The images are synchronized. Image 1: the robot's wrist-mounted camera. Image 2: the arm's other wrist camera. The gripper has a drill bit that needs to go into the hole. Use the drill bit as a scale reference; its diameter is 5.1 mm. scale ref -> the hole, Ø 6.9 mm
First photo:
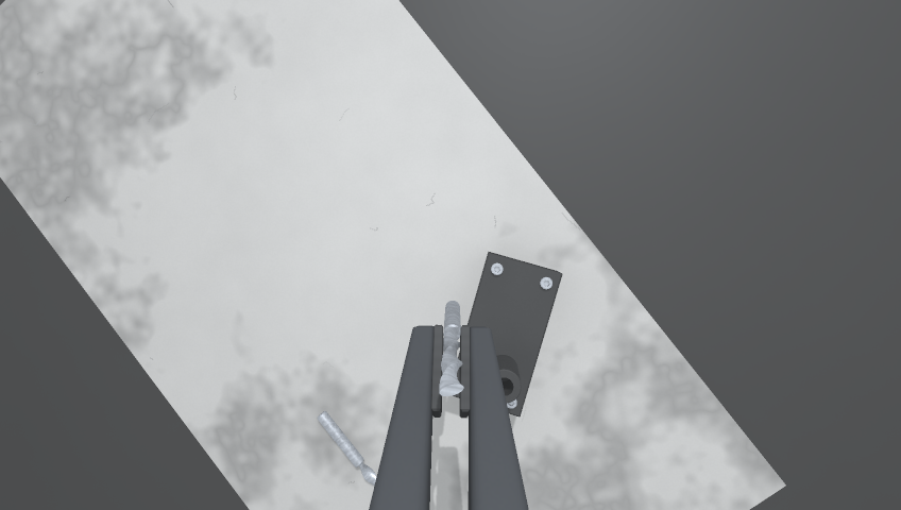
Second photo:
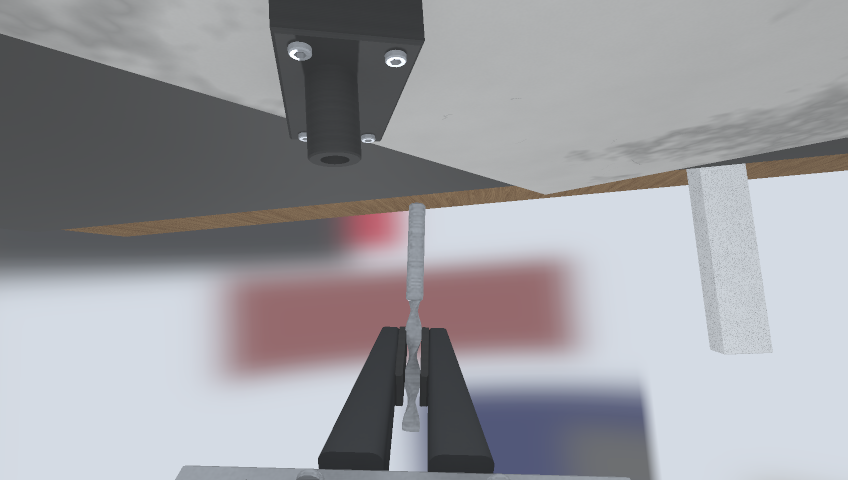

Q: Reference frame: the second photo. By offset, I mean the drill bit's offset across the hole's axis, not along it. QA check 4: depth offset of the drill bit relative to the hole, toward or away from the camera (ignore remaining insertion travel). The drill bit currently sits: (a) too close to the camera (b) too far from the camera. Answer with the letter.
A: b
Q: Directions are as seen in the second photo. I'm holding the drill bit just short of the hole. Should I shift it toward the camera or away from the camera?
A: I should shift it toward the camera.
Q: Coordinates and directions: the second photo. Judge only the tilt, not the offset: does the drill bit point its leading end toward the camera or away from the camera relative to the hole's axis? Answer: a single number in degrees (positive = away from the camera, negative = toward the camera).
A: +5
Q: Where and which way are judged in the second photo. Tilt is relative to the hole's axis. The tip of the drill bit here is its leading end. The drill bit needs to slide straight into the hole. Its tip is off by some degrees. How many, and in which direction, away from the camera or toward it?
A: 5 degrees, away from the camera.
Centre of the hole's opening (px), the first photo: [504, 386]
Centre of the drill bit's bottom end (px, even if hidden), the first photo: [452, 307]
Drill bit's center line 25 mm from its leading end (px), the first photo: [452, 328]
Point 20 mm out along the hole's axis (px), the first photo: [505, 408]
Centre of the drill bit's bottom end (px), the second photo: [417, 204]
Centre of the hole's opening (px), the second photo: [335, 160]
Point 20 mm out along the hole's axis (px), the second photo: [339, 242]
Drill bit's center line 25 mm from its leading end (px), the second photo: [415, 284]
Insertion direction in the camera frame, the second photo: [-0.07, -0.99, 0.10]
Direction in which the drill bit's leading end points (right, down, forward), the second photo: [0.02, -0.98, 0.19]
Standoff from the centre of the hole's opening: 6.6 mm
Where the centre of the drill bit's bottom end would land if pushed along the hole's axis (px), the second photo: [415, 183]
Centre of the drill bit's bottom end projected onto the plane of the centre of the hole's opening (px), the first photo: [454, 304]
